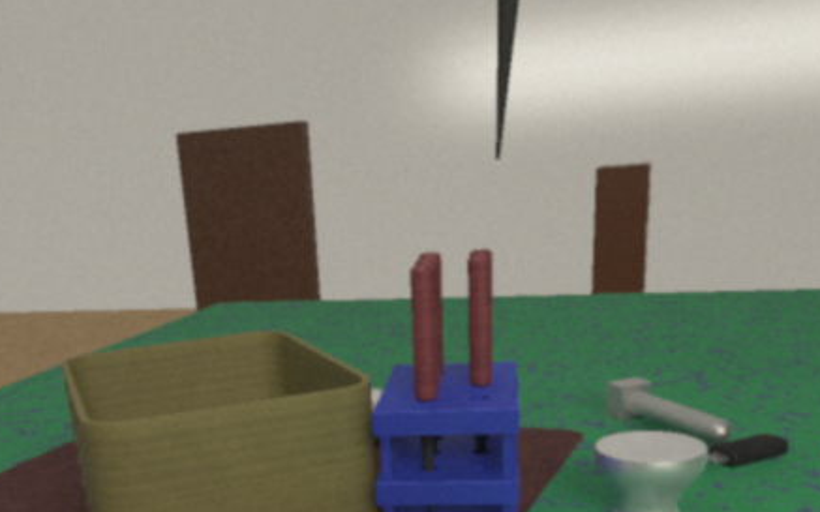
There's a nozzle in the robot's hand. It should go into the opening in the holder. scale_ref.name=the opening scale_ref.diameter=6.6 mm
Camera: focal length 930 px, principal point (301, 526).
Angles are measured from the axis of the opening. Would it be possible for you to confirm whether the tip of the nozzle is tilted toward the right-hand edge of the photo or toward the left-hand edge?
It is tilted toward the left-hand edge.
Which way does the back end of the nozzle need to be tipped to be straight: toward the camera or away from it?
The back end needs to be tipped away from the camera.
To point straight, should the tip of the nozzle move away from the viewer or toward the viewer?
toward
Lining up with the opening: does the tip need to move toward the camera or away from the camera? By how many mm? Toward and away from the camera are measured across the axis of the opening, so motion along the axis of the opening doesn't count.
Can't tell exactly from this view: probably between 0 mm and 11 mm away. I'd look again from closer, or from another side.
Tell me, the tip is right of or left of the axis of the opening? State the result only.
Right
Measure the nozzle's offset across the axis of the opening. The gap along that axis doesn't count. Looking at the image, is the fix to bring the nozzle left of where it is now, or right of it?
The fix is to bring it left.
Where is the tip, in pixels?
(497, 159)
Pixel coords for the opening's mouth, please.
(479, 398)
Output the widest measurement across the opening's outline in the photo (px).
21 px
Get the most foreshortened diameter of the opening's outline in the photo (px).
5 px
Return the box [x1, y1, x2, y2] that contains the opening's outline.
[469, 395, 490, 400]
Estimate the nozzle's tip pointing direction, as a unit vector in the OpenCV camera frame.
[0.03, 0.88, 0.47]
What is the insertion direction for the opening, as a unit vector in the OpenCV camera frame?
[0.08, 0.92, 0.37]
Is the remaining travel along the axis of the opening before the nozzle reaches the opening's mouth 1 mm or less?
No
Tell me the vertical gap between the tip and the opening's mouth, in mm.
71 mm
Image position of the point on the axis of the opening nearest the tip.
(477, 160)
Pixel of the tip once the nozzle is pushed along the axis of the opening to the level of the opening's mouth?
(498, 400)
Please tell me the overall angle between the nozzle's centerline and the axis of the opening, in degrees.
7°
